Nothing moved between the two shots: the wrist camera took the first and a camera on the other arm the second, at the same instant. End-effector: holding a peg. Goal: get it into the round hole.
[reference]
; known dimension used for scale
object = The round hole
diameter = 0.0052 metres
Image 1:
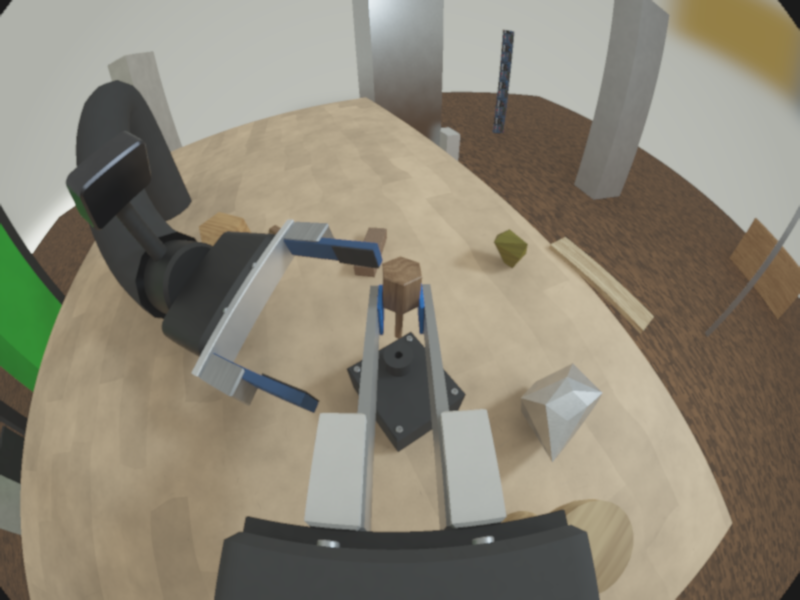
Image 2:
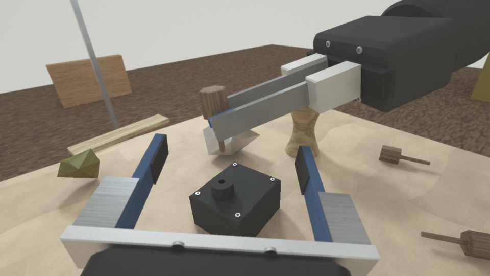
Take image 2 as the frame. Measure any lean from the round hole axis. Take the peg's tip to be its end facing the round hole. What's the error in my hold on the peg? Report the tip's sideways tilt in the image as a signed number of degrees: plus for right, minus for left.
3°
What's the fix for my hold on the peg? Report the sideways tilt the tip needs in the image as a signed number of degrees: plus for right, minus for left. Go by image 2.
-3°
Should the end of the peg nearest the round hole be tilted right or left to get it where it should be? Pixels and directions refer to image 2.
left
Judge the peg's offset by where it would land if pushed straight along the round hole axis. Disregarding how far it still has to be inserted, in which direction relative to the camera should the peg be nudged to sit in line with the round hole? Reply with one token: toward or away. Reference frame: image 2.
toward
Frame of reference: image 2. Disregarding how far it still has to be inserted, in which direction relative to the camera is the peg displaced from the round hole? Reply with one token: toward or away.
away
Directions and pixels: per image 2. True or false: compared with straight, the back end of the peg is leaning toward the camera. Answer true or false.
false
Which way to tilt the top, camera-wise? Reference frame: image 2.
Toward the camera.
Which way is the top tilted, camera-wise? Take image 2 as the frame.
Away from the camera.
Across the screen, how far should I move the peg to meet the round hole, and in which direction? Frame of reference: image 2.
3.4 mm to the left
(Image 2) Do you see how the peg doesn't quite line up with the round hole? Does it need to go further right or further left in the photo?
It needs to go further left.
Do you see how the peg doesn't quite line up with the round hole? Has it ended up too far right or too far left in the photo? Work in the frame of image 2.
It's ended up too far right.
